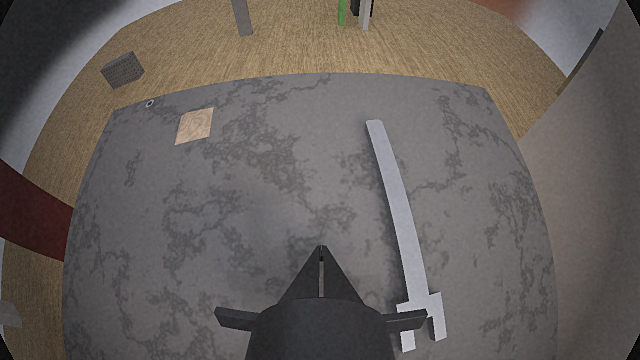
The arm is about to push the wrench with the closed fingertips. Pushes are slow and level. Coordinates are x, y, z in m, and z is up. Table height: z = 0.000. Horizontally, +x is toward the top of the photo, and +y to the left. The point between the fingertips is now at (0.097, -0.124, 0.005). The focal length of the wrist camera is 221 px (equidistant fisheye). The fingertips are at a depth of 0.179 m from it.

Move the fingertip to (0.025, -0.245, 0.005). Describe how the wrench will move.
It slides, and turns counterclockwise by about 25° (seen from above).

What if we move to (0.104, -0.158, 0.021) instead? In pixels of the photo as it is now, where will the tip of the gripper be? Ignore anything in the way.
(364, 234)

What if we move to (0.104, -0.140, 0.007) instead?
(341, 239)

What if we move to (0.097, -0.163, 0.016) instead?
(369, 244)

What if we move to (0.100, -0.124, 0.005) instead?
(321, 243)
